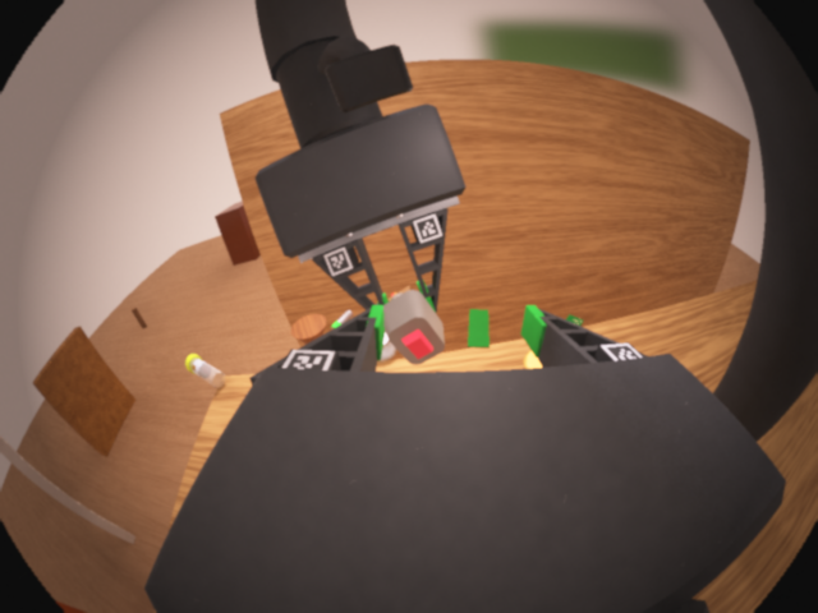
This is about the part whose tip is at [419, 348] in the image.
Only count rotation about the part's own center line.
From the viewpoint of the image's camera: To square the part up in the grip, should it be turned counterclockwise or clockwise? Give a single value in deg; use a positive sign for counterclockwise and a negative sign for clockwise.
-14

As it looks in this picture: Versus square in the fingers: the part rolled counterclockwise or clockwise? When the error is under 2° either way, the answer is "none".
Counterclockwise
